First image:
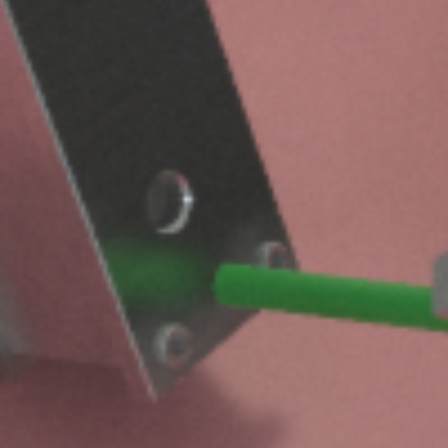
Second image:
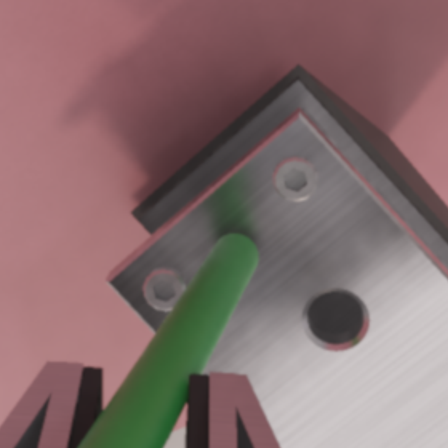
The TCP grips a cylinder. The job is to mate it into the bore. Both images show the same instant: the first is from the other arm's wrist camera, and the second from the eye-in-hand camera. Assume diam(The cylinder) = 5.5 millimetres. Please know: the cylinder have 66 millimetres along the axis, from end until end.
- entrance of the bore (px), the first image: [168, 201]
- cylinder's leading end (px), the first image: [226, 283]
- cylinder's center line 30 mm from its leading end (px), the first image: [419, 307]
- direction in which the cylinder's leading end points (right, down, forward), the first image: [-0.80, -0.06, 0.60]
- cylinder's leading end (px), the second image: [235, 255]
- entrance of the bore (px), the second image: [335, 320]
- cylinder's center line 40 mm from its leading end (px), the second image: [150, 399]
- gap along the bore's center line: 1 mm
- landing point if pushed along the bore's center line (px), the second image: [236, 252]
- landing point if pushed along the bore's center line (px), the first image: [218, 283]
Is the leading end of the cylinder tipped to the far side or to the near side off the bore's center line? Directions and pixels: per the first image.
near side
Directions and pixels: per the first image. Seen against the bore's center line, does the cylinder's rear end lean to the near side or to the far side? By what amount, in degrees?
far side, 7°
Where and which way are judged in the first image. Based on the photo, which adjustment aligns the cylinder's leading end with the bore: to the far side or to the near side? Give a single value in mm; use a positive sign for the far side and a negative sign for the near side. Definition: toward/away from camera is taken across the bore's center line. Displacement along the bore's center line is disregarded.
-11
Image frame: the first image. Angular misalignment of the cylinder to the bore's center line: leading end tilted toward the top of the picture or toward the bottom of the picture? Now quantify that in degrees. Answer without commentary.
up, 1°
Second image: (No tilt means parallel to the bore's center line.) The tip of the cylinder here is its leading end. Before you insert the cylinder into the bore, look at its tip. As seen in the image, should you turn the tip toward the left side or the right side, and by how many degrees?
The left side, 7 degrees
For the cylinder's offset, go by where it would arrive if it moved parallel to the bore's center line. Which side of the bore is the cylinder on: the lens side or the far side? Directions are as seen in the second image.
the lens side
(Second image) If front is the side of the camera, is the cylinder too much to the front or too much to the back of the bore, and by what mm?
Too much to the front, 8 mm.
